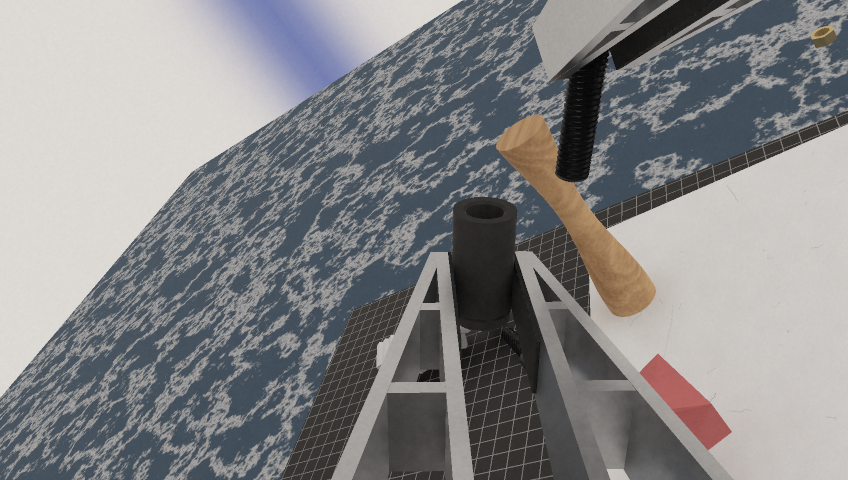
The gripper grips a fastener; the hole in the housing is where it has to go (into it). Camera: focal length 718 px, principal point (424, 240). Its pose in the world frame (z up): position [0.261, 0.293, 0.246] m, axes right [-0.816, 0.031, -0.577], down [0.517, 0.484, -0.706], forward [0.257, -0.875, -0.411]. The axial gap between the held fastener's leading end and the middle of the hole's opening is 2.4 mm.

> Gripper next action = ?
Tilt the fastener's rear end 2 deg left and 6 deg to the far side, pivoting on its tip. Shift the fastener 18.5 mm left and 17.3 mm to the near side. Then guide it straight in.
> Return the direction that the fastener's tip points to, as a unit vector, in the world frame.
[0.59, -0.08, -0.80]
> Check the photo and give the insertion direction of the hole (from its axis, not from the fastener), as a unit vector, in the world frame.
[0.58, 0.03, -0.82]
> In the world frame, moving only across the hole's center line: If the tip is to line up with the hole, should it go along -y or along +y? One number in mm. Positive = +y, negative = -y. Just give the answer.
13.5
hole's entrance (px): (485, 209)
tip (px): (571, 174)
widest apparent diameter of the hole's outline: 38 px
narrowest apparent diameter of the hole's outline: 16 px
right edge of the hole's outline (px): (504, 210)
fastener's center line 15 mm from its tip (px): (580, 114)
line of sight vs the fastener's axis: 63 deg
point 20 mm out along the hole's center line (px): (488, 120)
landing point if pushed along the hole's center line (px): (570, 184)
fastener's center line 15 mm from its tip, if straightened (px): (577, 112)
